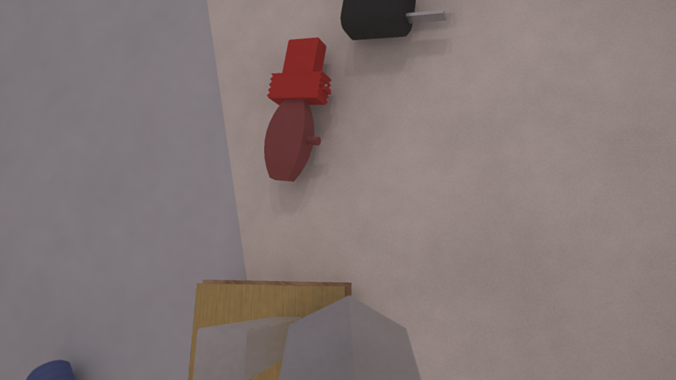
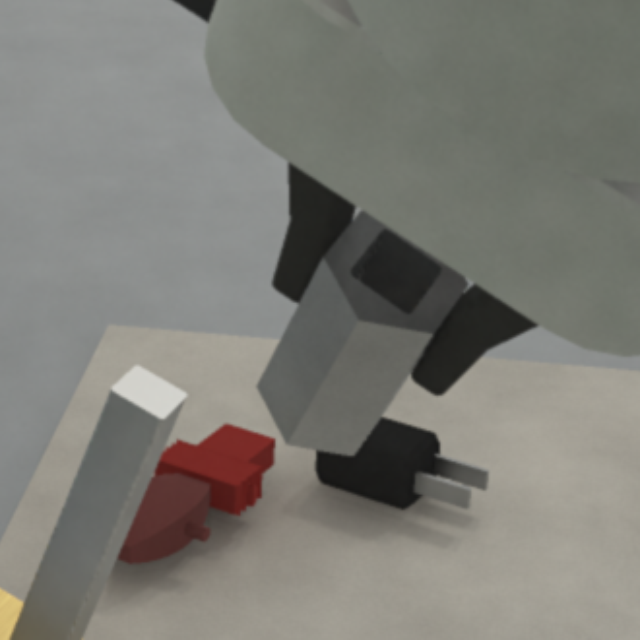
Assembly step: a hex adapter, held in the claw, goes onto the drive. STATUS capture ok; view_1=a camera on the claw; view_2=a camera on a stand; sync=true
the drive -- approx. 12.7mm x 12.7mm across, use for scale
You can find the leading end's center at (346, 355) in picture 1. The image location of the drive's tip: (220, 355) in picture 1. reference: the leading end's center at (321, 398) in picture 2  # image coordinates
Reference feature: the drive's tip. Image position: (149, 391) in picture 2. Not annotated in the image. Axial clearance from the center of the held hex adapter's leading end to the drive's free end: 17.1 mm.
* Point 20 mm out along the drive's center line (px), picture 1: (186, 367)
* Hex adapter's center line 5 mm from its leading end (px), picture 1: (346, 370)
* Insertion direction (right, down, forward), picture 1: [0.10, 0.23, 0.97]
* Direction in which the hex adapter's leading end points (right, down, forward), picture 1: [0.00, -0.22, 0.98]
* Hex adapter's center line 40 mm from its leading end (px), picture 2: (382, 295)
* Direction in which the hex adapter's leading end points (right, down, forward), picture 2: [-0.26, 0.57, 0.78]
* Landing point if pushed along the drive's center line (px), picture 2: (290, 463)
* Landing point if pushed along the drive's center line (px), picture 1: (351, 347)
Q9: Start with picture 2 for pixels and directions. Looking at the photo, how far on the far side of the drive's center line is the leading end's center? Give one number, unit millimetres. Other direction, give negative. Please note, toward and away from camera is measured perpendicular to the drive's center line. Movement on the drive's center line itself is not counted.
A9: -3
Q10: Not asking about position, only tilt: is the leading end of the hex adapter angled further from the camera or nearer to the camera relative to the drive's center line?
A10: Further
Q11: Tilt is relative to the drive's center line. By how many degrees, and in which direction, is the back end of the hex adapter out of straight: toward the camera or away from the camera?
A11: 26°, toward the camera
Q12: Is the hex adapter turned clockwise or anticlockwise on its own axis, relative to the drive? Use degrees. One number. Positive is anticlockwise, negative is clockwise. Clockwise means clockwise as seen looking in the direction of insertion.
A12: -2
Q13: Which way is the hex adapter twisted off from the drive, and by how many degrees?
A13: Clockwise, 2°
